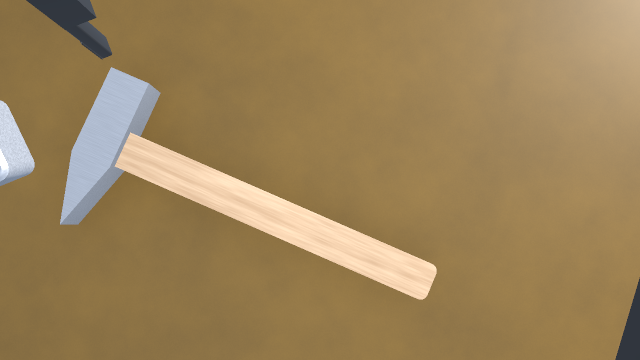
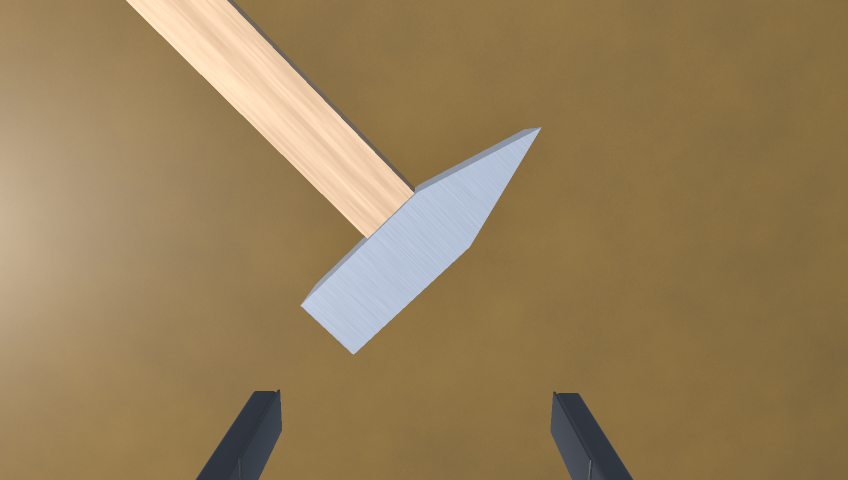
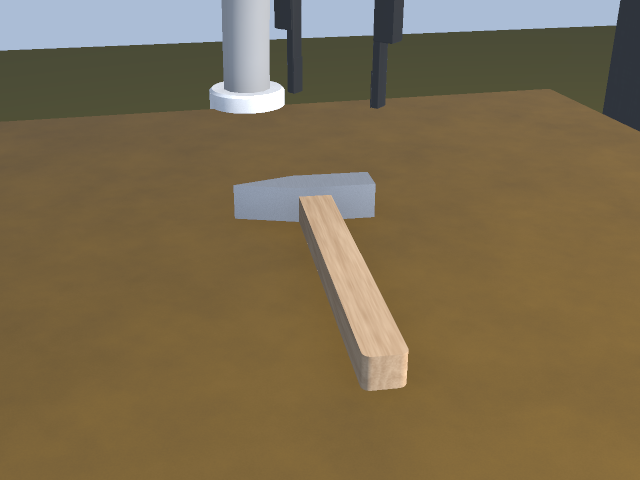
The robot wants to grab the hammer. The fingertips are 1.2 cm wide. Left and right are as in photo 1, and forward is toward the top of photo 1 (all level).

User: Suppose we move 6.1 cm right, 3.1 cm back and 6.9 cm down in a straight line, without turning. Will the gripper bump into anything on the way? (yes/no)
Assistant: yes
